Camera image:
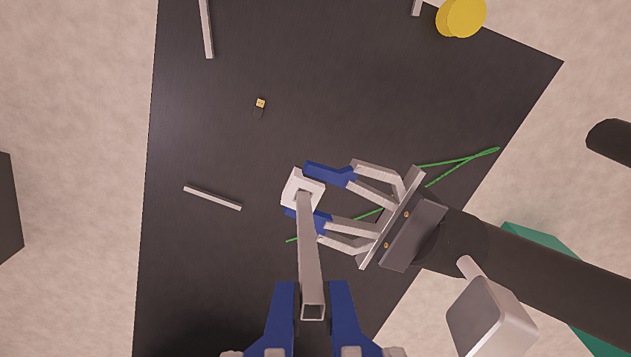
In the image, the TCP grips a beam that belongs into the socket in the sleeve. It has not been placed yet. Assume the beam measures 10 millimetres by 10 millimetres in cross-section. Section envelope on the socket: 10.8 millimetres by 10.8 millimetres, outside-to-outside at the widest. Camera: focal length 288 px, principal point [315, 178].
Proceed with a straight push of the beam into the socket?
Not yet. Twist the beam 18° clockwise, as seen from its back end. Then push it straight in.

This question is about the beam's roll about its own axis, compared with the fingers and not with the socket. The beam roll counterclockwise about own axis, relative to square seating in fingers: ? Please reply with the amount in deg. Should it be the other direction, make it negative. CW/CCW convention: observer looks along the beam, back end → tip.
-7

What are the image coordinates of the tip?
[302, 197]

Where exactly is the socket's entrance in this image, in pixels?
[302, 196]

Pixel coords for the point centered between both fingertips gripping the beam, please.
[311, 289]

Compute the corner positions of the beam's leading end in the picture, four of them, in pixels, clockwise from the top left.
[296, 190], [309, 191], [308, 203], [295, 202]

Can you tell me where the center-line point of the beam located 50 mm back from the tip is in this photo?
[305, 233]

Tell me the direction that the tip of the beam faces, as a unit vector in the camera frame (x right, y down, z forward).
[-0.08, -0.39, 0.92]

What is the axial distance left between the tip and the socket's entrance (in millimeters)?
0 mm

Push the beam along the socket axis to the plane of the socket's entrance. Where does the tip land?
[302, 197]

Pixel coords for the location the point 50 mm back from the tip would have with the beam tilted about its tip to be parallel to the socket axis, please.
[303, 232]

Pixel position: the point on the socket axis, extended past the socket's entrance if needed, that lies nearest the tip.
[302, 197]

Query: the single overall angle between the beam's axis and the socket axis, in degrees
2°
